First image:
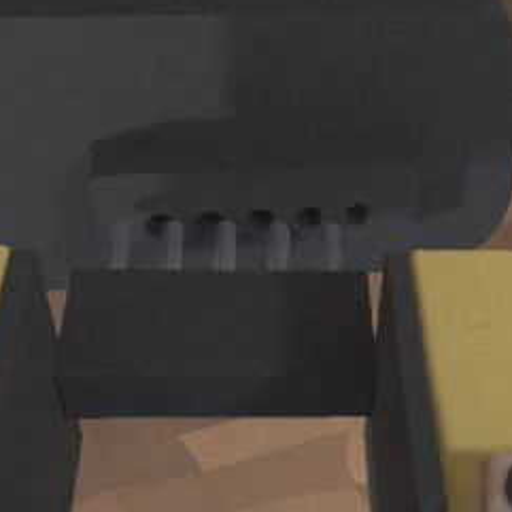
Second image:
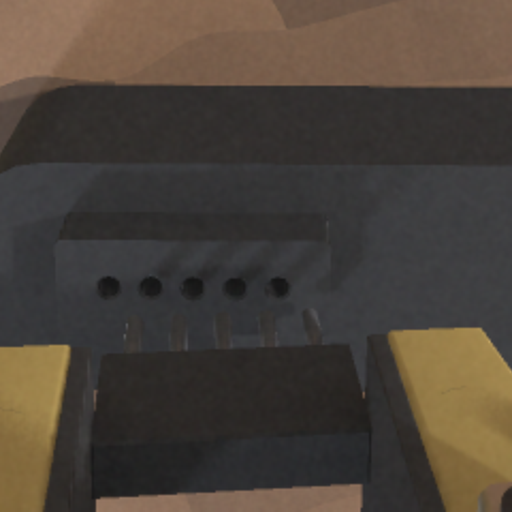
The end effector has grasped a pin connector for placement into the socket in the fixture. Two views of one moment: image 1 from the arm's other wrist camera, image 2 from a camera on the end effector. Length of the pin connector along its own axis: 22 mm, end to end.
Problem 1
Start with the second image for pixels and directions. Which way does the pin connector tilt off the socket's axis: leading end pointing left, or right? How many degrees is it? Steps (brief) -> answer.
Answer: Leading end at x=222, y=319
20 mm back along its center line: x=231, y=448
If it were straight, that would be at x=213, y=452
The difference has a component of 17.6 px right
At about 10.39 px/mm, that's 17.6 / 10.39 = 1.7 mm
Its tail end leans asin(1.7 / 20) = 5° that way, so its leading end points left
So: Left, 5°

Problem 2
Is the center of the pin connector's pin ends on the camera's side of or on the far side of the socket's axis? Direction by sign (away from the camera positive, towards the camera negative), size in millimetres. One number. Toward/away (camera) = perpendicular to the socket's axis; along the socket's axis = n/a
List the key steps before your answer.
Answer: The second image: leading end at x=222, y=319, socket at x=193, y=288
The first image: leading end at x=225, y=228, socket at x=260, y=221
Let g be the gap along the axis, d the offset away from the second image's camera, and s the offset to the right in the second image
s ≈ 3.8 mm
In the second image it looks 2.9 mm out along the axis: 0.56 g + 0.83 d - 0.02 s = 2.9
In the first image it looks 0.3 mm out along the axis: 0.61 g - 0.78 d - 0.14 s = 0.3
Solving: g = 3.2 mm, d = 1.4 mm
So: 1.4

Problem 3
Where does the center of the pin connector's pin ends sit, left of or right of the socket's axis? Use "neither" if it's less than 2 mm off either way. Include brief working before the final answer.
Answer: Leading end at x=222, y=319, socket at x=193, y=288
Gap along the axis ≈ 3.3 mm
Pushed straight in, it lands at x=223, y=302
Its miss has a component of 31.7 px right
Scale that way ≈ 8.32 px/mm
Offset = 31.7 / 8.32 = 3.8 mm
So: Right

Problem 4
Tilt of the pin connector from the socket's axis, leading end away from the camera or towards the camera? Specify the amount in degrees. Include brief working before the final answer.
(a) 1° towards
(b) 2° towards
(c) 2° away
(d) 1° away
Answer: Leading end at x=222, y=319
20 mm back along its center line: x=231, y=448
If it were straight, that would be at x=213, y=452
The difference has a component of 5.6 px towards the camera
At about 9.01 px/mm, that's 5.6 / 9.01 = 0.6 mm
Its tail end leans asin(0.6 / 20) = 2° that way, so its leading end points away from the camera
So: c

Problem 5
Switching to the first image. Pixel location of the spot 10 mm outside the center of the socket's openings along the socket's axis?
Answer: x=269, y=285

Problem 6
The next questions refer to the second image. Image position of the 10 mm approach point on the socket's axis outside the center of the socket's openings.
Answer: x=186, y=344

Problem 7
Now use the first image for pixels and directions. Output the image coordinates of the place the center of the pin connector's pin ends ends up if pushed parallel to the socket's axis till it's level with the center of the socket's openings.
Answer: x=223, y=209

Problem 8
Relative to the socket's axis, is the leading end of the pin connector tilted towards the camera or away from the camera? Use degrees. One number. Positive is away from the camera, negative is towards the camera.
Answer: -1

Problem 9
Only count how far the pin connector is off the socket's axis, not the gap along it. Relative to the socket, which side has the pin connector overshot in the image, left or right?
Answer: Left
